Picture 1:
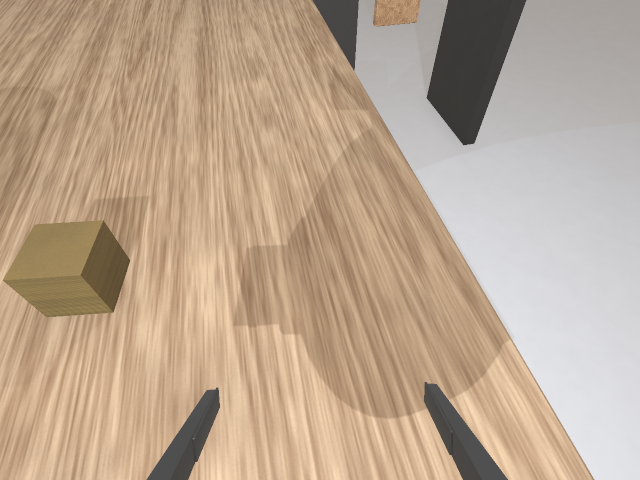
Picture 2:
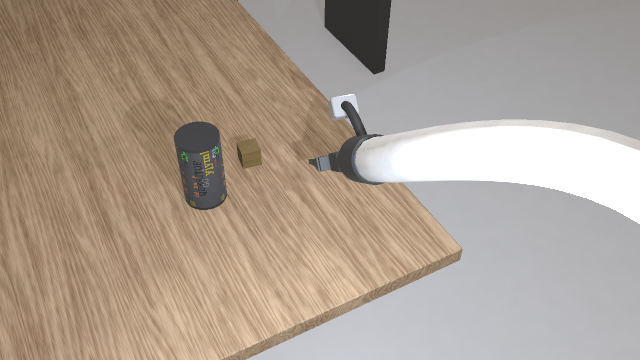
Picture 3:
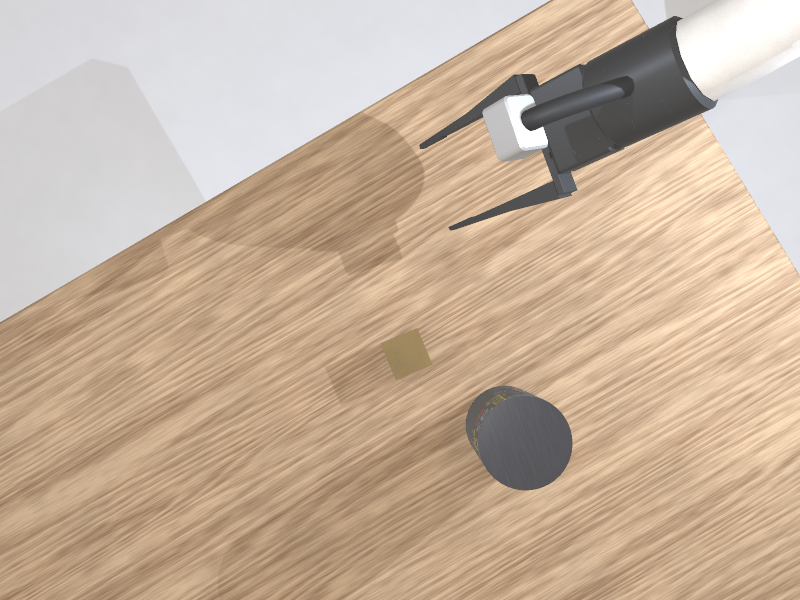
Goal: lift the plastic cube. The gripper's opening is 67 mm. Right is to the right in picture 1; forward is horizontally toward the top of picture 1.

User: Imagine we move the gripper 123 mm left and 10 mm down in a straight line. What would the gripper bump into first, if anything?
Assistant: Nothing
